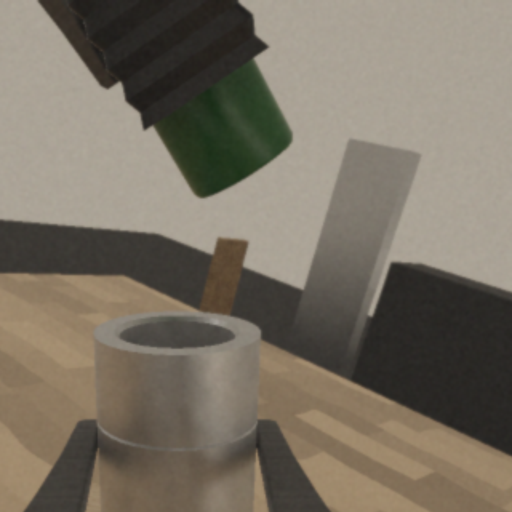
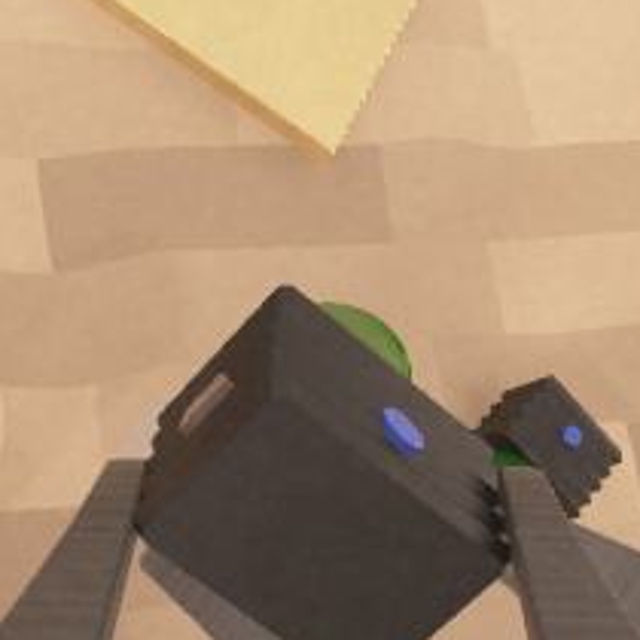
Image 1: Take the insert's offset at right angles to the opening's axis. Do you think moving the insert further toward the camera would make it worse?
No

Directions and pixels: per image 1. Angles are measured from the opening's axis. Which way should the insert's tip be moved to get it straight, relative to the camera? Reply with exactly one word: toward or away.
toward

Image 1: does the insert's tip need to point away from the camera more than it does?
no

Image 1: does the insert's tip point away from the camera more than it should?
yes

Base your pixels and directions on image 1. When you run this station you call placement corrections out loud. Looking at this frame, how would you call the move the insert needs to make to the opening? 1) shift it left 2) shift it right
1

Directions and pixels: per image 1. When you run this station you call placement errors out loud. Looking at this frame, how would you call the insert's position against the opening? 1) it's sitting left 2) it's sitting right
2

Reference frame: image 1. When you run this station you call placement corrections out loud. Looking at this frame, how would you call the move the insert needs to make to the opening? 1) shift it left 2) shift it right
1

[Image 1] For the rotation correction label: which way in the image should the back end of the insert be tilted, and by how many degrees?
Right, 32°

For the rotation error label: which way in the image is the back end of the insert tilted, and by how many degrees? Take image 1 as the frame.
Left, 32°

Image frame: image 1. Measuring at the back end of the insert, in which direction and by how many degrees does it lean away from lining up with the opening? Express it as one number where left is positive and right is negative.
+32°
